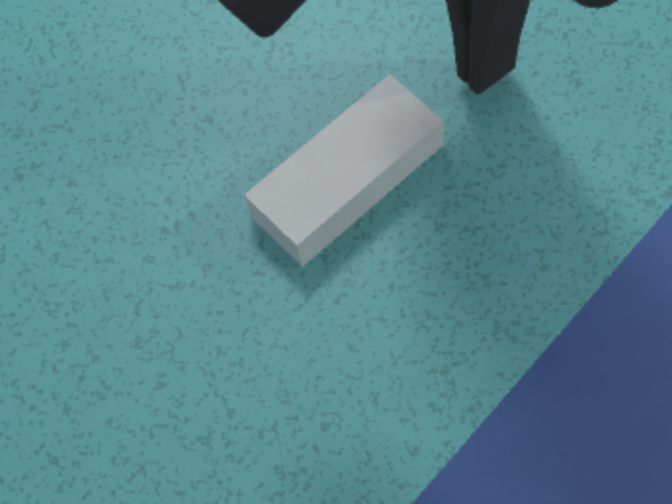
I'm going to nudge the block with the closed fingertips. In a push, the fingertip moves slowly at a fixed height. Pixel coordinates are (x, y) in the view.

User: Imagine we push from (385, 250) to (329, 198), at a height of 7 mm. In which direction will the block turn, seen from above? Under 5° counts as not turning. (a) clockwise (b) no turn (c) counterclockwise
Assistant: a
